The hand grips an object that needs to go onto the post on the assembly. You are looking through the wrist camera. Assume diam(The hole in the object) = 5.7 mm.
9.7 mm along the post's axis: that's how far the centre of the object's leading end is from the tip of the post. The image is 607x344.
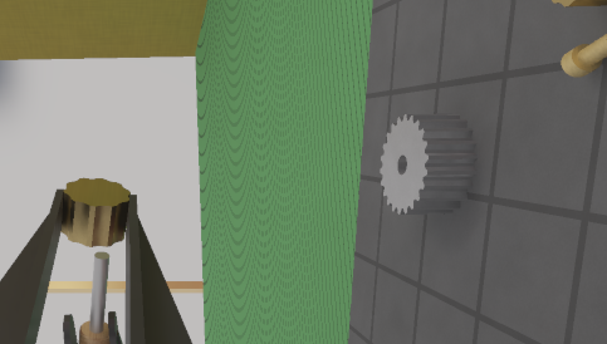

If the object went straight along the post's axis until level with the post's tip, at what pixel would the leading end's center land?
(91,255)

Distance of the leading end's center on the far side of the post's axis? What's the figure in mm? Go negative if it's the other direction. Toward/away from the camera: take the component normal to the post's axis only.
-0.7

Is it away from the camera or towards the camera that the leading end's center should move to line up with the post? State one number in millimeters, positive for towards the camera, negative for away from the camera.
-0.7

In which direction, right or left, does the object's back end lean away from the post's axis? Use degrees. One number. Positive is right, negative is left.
1.8

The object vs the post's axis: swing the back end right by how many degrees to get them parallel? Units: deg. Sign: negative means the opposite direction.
-1.8

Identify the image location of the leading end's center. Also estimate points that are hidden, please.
(93,230)

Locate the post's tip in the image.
(102,255)

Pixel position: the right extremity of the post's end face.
(109,255)
